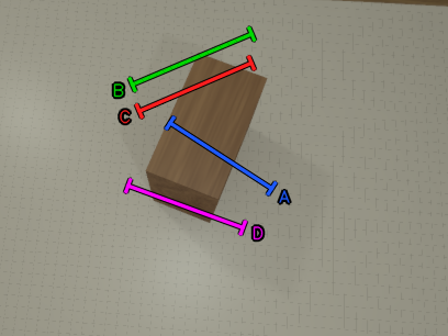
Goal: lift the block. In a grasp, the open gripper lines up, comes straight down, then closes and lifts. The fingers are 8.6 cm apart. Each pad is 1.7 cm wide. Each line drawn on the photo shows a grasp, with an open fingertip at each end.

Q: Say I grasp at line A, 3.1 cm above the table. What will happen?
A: It's held firmly, and lifts cleanly.
